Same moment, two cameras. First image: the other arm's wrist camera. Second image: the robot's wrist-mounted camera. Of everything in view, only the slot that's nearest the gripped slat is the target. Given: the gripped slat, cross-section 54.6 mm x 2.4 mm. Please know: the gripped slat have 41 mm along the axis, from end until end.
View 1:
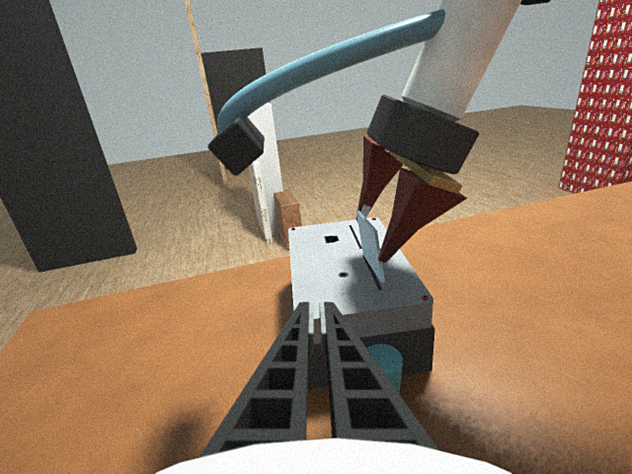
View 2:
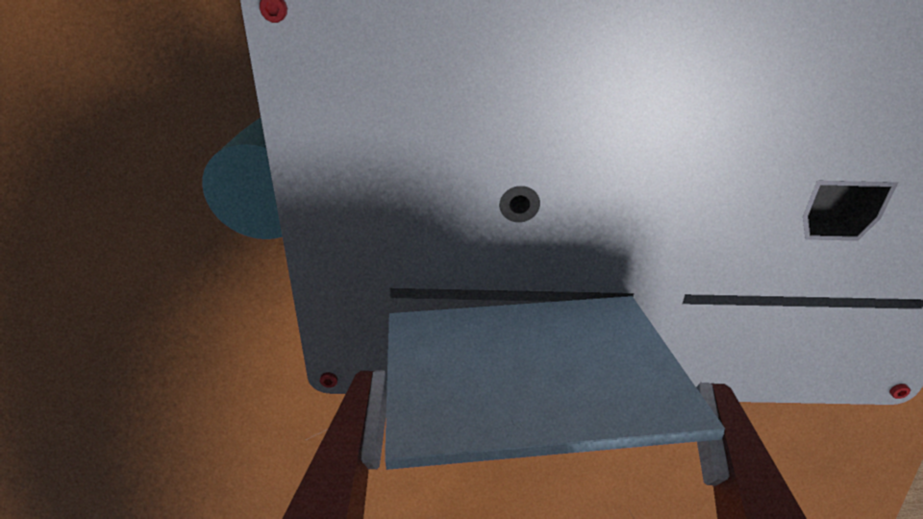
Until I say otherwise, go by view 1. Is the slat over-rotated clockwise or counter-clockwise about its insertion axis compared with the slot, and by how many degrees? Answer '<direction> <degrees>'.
counter-clockwise 2

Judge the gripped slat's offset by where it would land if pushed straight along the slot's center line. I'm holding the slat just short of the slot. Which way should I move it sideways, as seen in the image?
Left.

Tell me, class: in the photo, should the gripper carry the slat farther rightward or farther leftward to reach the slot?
It should carry it farther leftward.

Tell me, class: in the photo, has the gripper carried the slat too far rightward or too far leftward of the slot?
It has carried it too far rightward.

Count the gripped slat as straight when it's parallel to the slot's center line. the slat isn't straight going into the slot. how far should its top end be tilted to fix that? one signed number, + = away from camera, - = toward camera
-4°

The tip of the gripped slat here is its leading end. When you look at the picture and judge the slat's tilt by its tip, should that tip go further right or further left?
The tip should go further left.
